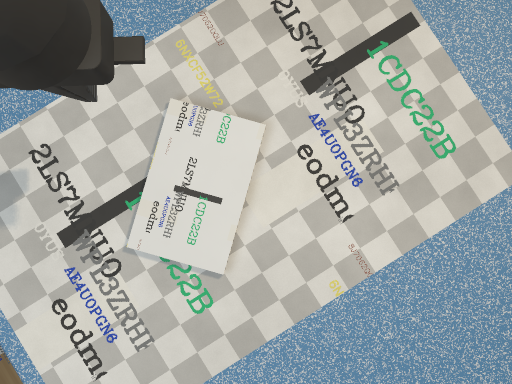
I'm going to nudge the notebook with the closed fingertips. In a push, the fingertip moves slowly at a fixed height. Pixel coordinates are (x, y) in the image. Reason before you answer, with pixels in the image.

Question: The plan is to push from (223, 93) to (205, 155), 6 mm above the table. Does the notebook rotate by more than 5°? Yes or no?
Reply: Center of mass: (197, 186)
The line of the push goes through the center of mass.
That leaves almost no lever to turn it.
Answer: No
